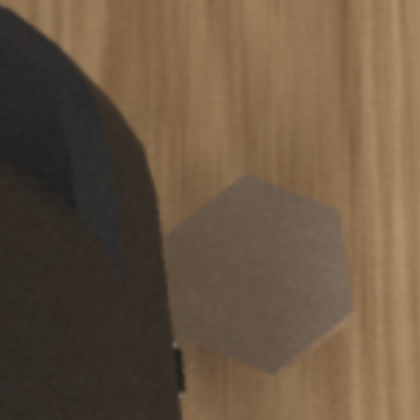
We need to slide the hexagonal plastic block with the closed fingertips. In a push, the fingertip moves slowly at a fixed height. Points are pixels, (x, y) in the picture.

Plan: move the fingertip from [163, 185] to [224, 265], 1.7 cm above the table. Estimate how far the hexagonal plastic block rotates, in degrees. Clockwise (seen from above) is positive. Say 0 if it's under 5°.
-22
